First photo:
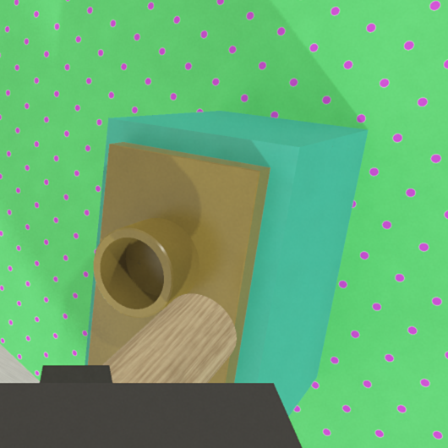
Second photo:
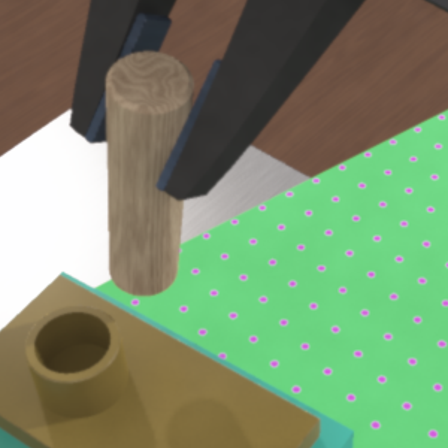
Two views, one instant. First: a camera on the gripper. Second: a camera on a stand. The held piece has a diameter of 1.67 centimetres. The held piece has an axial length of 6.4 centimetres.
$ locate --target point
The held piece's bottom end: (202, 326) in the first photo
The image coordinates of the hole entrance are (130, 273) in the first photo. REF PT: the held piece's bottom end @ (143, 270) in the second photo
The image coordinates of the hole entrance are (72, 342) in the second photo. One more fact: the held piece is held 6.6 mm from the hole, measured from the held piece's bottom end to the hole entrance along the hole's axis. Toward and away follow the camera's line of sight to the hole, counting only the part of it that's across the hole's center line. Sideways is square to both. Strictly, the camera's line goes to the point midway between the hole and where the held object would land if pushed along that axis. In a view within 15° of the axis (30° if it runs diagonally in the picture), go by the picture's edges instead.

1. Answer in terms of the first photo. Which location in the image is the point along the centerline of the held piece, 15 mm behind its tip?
(169, 360)
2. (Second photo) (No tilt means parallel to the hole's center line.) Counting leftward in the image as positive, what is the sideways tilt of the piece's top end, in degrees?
-6°
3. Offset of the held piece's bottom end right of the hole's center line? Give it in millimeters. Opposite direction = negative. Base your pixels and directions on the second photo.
20.1
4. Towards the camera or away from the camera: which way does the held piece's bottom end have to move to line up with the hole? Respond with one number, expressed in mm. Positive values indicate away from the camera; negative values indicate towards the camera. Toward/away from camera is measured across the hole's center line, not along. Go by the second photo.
-11.5
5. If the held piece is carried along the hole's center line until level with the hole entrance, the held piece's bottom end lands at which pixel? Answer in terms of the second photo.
(146, 287)
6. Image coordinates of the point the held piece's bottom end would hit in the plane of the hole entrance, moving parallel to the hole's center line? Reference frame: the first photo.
(214, 317)
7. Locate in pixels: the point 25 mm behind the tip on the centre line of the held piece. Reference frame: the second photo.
(145, 205)
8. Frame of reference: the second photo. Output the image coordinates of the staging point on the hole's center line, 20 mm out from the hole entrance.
(57, 287)
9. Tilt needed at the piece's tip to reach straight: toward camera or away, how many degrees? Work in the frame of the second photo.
Toward, 8°
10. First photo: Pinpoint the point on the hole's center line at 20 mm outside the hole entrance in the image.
(85, 295)
